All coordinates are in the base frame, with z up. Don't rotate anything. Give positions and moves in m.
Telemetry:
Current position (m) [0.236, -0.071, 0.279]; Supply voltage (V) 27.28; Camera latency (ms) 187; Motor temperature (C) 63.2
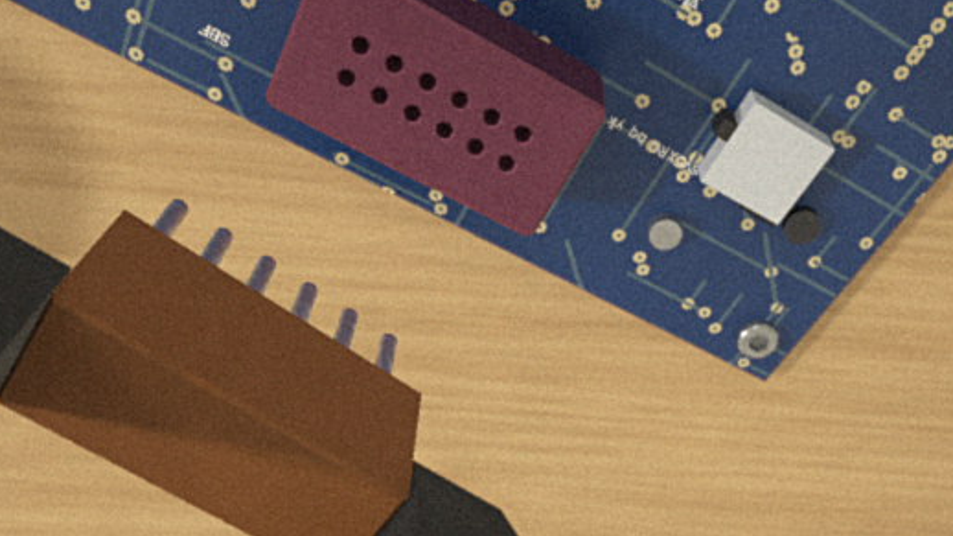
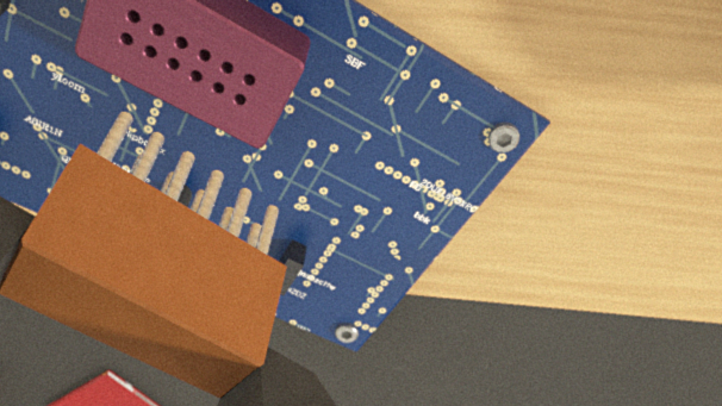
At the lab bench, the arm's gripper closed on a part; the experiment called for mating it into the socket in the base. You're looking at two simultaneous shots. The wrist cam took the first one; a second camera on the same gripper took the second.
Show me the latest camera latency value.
187 ms
